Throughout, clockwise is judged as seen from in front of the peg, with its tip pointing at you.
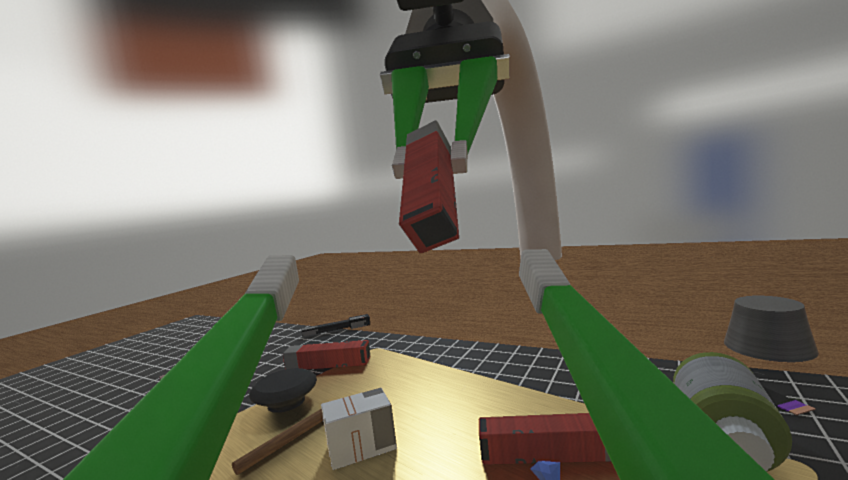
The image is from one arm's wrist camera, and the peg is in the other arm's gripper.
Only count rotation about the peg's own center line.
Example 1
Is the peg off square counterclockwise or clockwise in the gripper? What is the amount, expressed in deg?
19° counterclockwise
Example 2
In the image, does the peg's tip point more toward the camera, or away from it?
Toward
